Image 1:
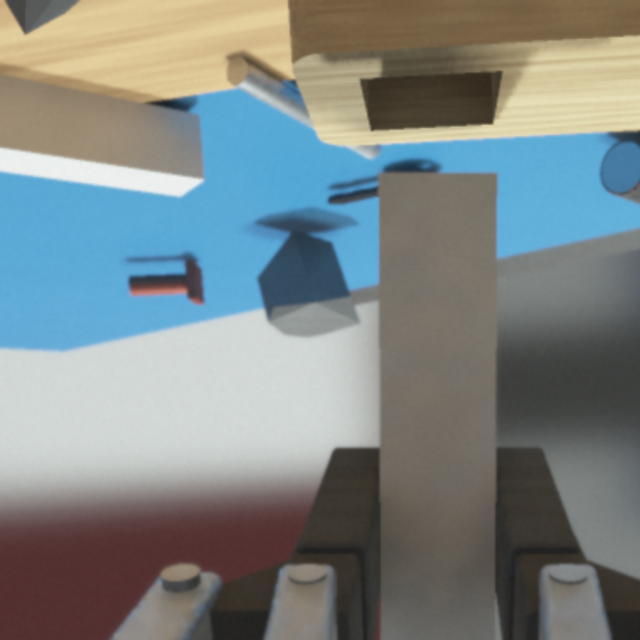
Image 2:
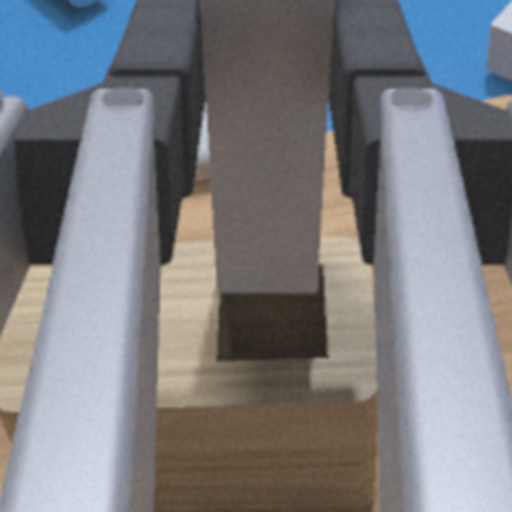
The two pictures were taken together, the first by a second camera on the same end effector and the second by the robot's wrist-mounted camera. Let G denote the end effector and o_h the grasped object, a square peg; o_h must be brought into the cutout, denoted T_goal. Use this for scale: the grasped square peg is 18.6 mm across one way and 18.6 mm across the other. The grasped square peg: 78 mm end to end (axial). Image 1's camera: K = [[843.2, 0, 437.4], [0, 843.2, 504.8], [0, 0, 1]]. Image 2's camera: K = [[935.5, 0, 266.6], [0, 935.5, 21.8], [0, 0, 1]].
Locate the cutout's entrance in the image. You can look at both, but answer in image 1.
[431, 103]

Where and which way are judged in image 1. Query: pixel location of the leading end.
[437, 189]

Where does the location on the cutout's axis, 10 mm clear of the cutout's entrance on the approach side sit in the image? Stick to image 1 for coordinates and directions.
[434, 167]

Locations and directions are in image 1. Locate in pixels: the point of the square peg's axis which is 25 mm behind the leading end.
[437, 341]

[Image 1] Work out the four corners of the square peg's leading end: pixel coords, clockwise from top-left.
[378, 172], [497, 172], [490, 205], [385, 205]

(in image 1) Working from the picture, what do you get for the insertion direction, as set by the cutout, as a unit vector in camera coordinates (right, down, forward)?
[-0.05, -1.00, -0.08]

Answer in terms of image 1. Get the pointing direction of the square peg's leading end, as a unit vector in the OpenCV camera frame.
[0.00, -1.00, -0.08]

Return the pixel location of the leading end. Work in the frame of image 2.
[267, 250]

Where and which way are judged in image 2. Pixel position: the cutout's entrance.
[272, 310]

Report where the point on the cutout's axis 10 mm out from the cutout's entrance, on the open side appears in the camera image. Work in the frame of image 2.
[269, 280]

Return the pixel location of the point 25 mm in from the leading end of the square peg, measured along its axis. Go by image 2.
[267, 162]

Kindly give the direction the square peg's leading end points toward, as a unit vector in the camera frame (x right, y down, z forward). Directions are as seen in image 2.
[0.00, 0.77, 0.63]

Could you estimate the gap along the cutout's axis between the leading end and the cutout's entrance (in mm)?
12.0

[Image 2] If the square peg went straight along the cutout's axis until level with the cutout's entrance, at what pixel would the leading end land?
[270, 287]

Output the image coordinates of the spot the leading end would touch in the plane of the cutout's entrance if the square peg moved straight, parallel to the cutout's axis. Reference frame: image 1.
[434, 115]

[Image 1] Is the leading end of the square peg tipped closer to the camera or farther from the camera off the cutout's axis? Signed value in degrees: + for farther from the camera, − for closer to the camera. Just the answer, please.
0

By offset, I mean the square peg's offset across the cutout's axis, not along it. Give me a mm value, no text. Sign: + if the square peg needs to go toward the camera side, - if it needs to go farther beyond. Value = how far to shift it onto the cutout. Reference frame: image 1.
5.3

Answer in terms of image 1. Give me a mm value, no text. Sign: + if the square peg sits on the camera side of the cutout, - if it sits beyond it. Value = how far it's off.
-5.3

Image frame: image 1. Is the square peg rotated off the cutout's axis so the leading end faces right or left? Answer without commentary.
Right

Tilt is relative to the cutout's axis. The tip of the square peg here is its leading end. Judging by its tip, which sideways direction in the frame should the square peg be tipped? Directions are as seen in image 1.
Left

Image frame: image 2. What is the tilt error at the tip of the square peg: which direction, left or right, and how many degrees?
Left, 3°

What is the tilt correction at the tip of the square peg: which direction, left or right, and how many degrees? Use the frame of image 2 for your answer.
Right, 3°
